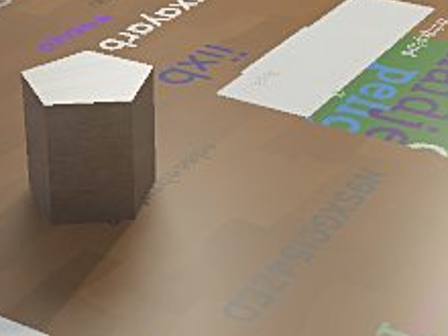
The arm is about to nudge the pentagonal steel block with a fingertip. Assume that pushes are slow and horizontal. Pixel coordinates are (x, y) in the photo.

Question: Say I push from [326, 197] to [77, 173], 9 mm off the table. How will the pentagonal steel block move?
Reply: It slides, and turns clockwise by about 30° (seen from above).

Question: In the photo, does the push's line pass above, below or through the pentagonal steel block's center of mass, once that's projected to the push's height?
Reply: Below it

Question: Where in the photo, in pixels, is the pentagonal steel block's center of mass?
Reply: [90, 137]
